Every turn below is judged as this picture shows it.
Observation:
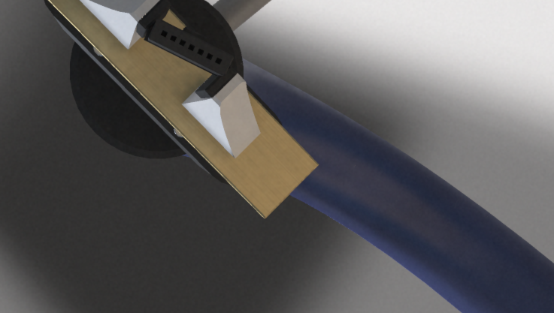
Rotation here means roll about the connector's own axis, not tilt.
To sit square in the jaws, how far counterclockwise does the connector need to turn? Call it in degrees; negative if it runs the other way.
-20

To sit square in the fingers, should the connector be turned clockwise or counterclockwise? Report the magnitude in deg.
clockwise, 20 deg
